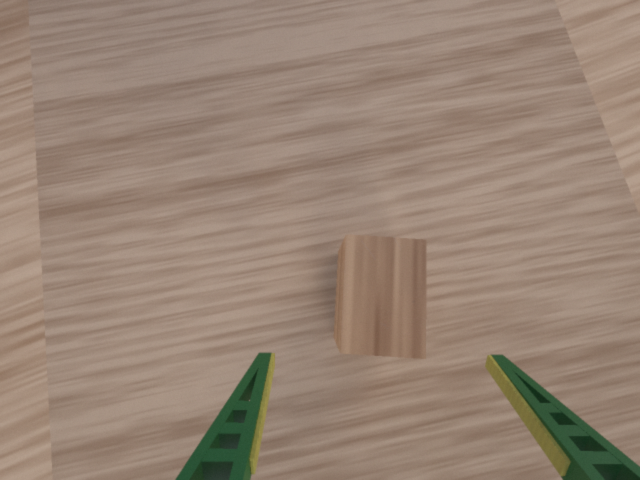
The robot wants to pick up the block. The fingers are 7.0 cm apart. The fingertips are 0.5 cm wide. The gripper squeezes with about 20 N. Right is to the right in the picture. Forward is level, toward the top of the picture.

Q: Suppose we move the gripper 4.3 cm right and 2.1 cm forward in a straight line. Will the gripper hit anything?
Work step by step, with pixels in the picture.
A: Path of the gripper's tip: (380, 359) to (503, 295)
Height above the table: 3.4 cm to 3.4 cm
After 2.5 cm, a finger hits the block at (341, 345).
Answer: Yes.
